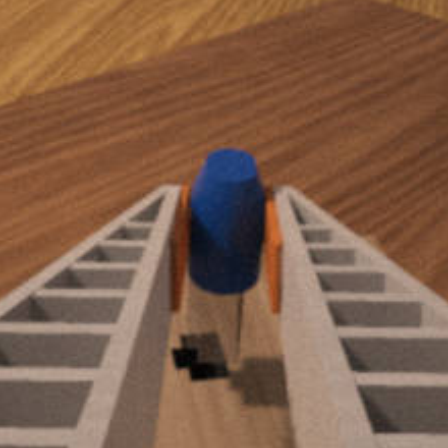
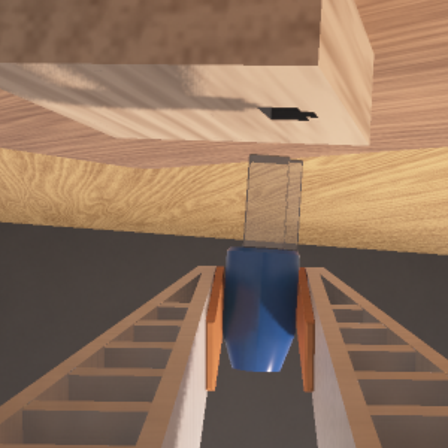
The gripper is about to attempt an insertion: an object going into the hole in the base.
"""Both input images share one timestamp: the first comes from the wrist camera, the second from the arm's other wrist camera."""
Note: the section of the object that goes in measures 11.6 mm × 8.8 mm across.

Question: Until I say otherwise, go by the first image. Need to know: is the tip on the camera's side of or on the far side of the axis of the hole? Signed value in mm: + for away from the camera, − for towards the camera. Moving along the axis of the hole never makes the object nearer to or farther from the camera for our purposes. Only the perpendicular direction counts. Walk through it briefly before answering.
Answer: The first image: tip at [218, 340], hole at [204, 356]
The second image: tip at [269, 159], hole at [283, 114]
Let g be the gap along the axis, d the offset away from the first image's camera, and s the offset to the right in the first image
s ≈ 2.2 mm
In the first image it looks 2.6 mm out along the axis: 0.76 g + 0.65 d - 0.01 s = 2.6
In the second image it looks 7.7 mm out along the axis: 0.98 g + 0.18 d - 0.01 s = 7.7
Solving: g = 9.1 mm, d = -6.6 mm
Answer: -6.6

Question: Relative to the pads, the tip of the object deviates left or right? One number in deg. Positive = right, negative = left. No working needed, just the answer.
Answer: -3

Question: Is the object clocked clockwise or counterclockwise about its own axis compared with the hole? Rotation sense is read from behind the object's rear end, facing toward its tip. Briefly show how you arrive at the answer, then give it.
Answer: Across its tip, its midline runs from [192, 339] to [243, 342]
Matched to the hole, that would run from [192, 343] to [243, 338]
So it's rolled about 13° clockwise
Answer: Clockwise

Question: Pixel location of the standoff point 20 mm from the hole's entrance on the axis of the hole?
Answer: [210, 263]

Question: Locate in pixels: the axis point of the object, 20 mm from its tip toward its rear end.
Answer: [225, 240]

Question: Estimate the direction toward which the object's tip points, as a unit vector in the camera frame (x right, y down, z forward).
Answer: [-0.06, 0.92, 0.38]

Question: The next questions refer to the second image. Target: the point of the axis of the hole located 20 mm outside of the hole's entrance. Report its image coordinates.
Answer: [276, 228]

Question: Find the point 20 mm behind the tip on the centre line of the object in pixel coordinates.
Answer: [261, 280]

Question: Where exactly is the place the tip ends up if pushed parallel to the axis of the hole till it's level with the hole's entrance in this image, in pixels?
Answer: [272, 106]

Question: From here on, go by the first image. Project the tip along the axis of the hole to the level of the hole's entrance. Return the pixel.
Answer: [214, 382]
